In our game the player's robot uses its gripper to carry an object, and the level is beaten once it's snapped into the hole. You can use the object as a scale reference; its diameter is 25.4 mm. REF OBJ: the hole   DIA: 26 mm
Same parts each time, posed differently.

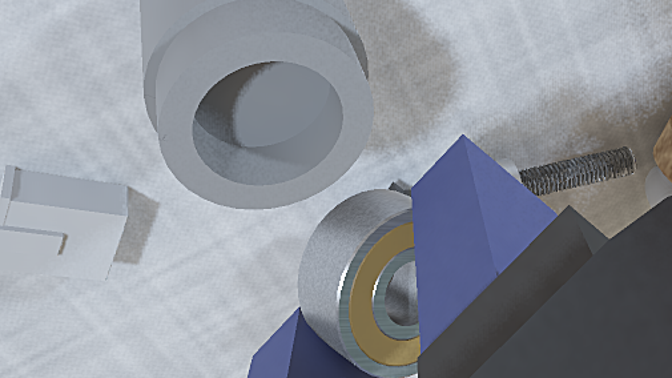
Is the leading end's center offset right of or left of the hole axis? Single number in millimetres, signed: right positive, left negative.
9.3
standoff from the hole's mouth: 27.2 mm

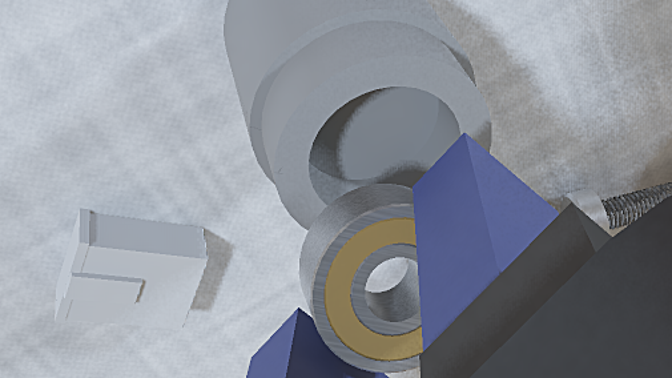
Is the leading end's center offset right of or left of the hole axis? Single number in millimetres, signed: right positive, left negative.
-8.0
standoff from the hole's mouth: 11.9 mm
